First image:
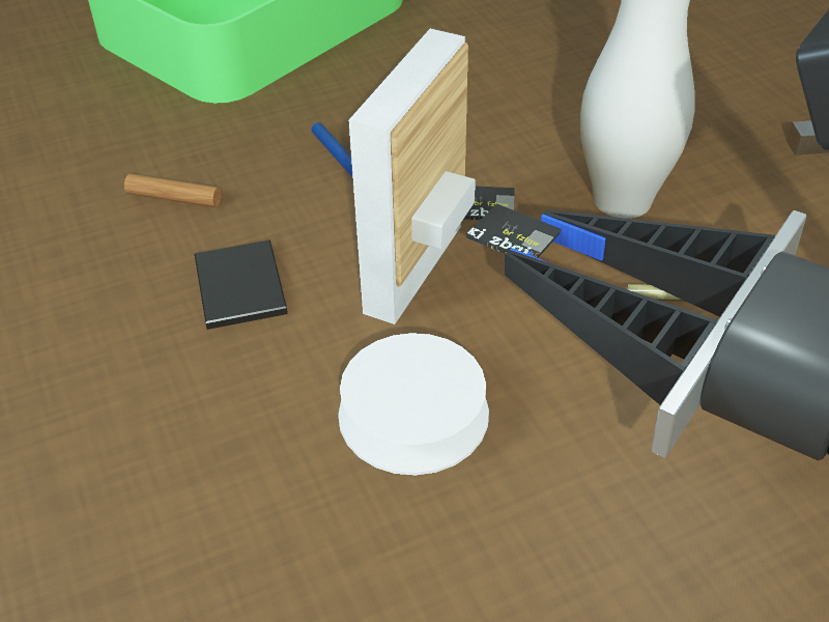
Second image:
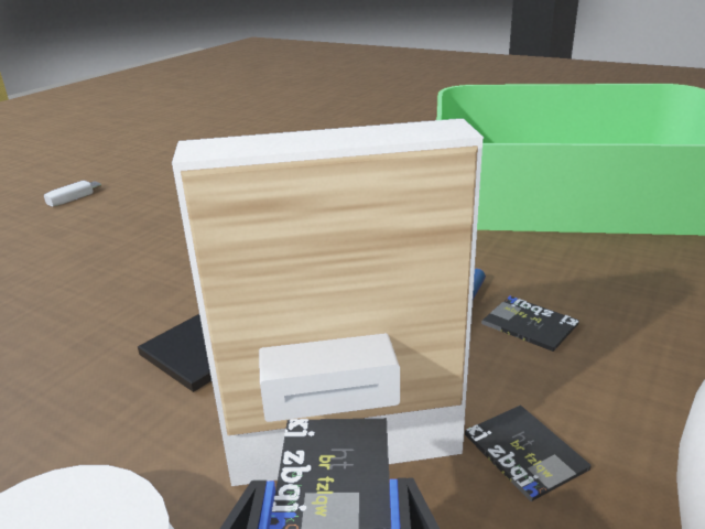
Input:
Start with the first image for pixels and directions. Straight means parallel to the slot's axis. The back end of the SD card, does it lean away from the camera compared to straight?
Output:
No

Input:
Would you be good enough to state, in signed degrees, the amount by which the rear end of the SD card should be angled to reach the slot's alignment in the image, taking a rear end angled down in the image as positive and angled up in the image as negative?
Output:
-5°
